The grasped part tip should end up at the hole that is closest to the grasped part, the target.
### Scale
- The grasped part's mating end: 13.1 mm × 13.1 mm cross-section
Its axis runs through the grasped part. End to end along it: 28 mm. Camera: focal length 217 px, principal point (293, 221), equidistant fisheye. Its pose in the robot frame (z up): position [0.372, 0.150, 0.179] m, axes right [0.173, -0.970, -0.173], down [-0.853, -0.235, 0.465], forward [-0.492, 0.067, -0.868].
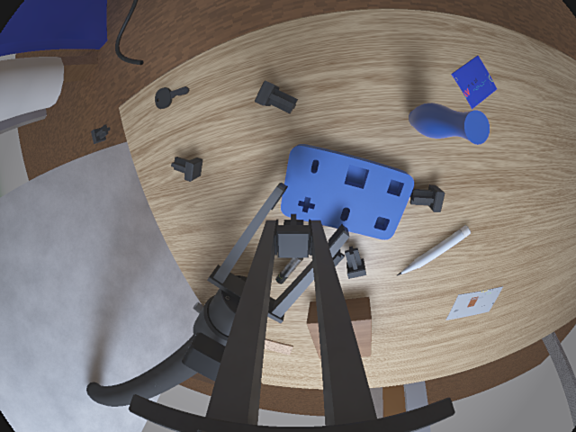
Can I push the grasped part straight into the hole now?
No. Tilt the grasped part's tail end 9.2 degrees left, pivoting on its tip. Twist it 9.9 degrees clockwise, as seen from its tail end. Move the grasped part 5 mm right and 3 mm away from the camera. Then push it straight in.

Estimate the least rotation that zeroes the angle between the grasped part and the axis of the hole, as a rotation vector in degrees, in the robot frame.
[-9, -1, 0]

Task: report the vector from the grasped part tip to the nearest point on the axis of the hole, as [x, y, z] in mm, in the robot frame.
[-3.2, -4.6, 0.0]

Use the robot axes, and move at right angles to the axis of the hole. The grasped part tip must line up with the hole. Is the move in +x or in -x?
-x

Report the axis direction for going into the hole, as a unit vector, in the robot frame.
[0.00, 0.00, -1.00]

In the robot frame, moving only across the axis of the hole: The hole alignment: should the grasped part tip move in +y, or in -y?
-y
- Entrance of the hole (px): (306, 204)
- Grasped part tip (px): (293, 222)
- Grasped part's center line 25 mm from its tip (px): (293, 243)
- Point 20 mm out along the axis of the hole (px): (303, 215)
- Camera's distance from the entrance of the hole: 18.3 cm
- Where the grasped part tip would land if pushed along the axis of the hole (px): (301, 200)
